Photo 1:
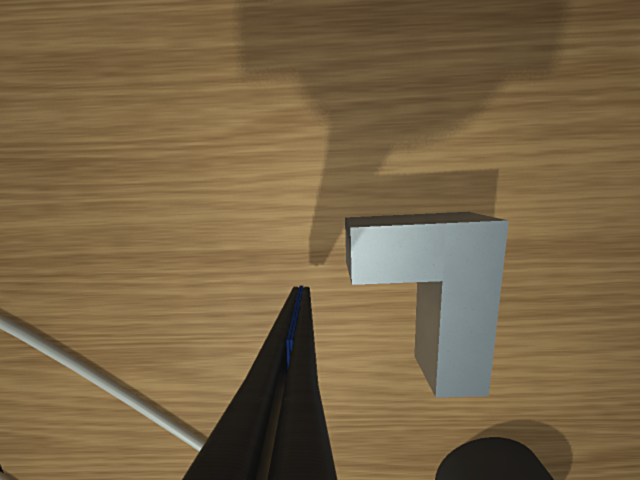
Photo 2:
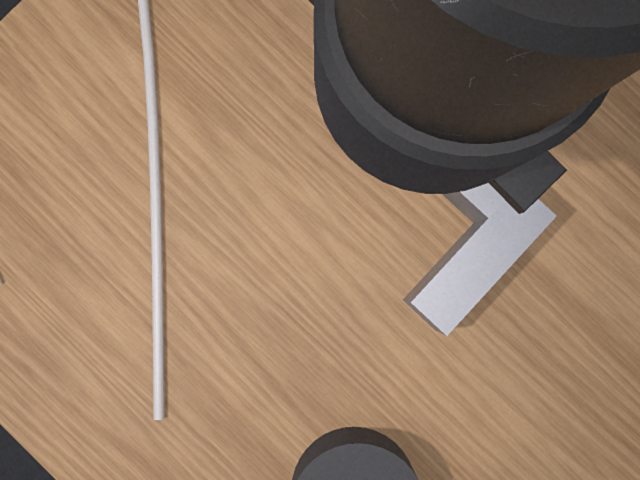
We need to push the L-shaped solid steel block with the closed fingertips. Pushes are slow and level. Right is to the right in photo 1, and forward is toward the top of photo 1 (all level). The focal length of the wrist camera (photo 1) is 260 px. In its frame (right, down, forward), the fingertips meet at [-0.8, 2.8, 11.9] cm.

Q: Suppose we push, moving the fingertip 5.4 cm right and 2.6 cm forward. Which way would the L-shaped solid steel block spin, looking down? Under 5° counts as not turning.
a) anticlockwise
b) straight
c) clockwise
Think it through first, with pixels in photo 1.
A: The push goes from [301, 300] to [425, 246].
In photo 1, it goes mostly right.
The center of mass is at [433, 284]. Projected to the push's height, it's at [442, 293].
The push's line passes above the center of mass.
Pushing right, above the center of mass, turns it clockwise.
Answer: c
